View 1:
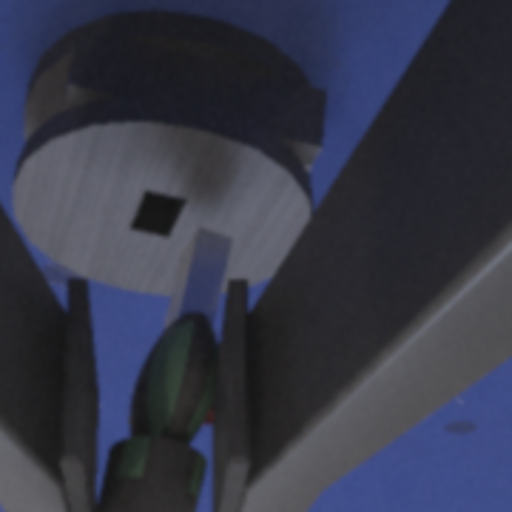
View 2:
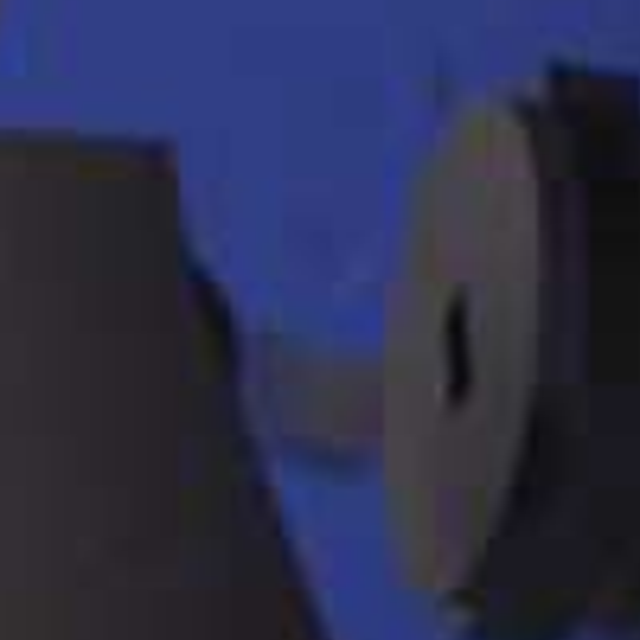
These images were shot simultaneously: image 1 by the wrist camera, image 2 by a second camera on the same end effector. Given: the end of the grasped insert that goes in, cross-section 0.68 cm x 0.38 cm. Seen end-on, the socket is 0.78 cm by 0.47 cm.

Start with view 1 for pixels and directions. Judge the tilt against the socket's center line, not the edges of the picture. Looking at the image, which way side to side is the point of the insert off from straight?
Right
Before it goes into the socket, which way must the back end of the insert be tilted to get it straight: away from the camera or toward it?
The back end must be tilted 4° toward the camera.
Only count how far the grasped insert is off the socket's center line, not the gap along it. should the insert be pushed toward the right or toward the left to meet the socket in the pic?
toward the left
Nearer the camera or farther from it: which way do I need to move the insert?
Farther from it.
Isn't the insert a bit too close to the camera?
Yes
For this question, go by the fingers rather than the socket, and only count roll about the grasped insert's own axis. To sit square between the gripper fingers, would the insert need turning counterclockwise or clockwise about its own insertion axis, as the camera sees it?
Counterclockwise
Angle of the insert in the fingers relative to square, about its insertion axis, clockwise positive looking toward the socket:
+15°
